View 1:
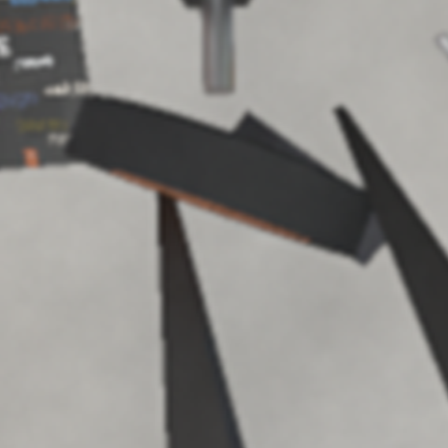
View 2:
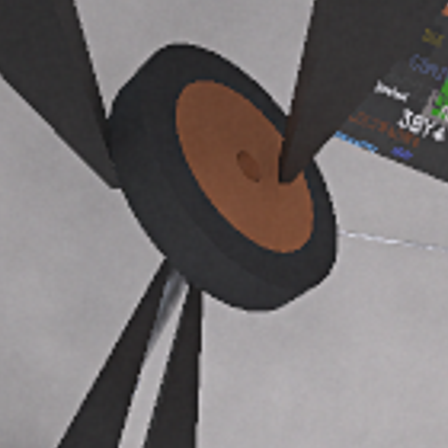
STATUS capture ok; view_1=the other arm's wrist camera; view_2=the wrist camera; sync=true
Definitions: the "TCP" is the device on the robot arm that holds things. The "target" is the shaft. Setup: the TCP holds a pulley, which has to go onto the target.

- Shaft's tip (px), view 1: (219, 91)
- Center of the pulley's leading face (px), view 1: (230, 149)
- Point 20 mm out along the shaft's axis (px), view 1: (222, 221)
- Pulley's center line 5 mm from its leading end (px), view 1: (219, 181)
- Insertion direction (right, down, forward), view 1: [-0.03, -1.00, 0.03]
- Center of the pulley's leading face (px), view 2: (213, 195)
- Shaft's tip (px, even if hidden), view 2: (205, 225)
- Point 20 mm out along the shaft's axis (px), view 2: (245, 149)
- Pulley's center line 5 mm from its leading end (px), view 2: (232, 180)
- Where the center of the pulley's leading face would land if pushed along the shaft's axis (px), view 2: (196, 229)
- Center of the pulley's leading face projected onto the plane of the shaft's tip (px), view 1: (228, 87)

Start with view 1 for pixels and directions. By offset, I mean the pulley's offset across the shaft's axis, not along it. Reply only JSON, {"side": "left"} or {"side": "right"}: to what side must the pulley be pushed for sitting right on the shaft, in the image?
{"side": "left"}

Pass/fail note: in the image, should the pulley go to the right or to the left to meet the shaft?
To the left

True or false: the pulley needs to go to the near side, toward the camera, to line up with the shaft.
False

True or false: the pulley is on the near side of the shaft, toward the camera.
True

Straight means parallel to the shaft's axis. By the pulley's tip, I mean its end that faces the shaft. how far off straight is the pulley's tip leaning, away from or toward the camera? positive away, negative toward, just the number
-5°

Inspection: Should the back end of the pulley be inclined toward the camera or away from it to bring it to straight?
The back end should be inclined 5° toward the camera.

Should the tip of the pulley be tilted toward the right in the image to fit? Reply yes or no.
no

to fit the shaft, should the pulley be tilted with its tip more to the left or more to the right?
left

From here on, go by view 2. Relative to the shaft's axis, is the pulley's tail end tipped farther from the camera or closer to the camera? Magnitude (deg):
Farther, 8°

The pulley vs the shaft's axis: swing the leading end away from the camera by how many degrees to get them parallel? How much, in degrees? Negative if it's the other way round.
+8
